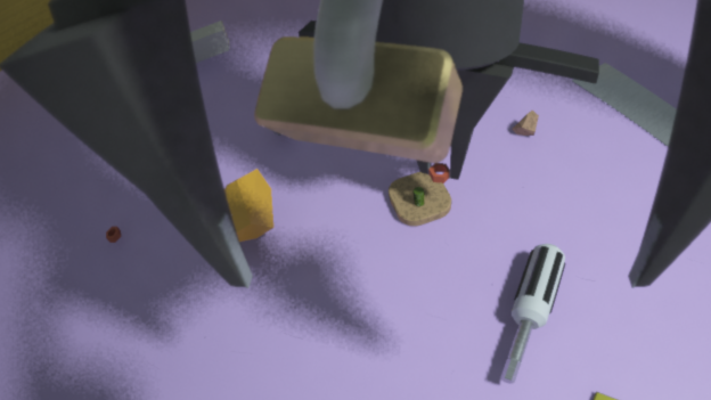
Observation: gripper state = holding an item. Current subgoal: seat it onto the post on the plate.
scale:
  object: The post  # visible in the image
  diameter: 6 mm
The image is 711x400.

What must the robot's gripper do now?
Shift the item 12 mm left and 2 mm farther from the camera. Then push it straight on.
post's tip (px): (418, 190)
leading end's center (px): (439, 176)
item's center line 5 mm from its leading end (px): (439, 169)
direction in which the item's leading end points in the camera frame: [-0.01, 0.51, 0.86]
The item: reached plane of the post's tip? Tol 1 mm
no
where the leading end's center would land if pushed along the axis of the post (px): (439, 192)
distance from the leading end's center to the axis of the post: 12 mm
